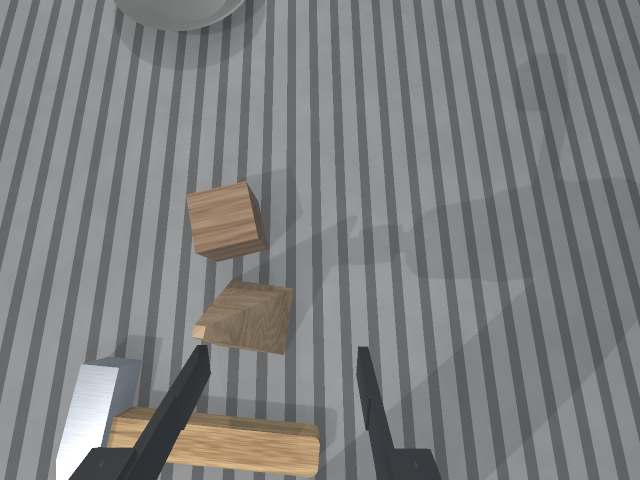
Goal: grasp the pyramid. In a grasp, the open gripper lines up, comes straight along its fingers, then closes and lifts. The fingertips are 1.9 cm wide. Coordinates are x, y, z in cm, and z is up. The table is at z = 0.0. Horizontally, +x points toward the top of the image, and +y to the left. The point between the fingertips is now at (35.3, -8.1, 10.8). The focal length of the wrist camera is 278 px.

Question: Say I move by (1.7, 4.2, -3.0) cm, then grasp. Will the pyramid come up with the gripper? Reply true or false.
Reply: true
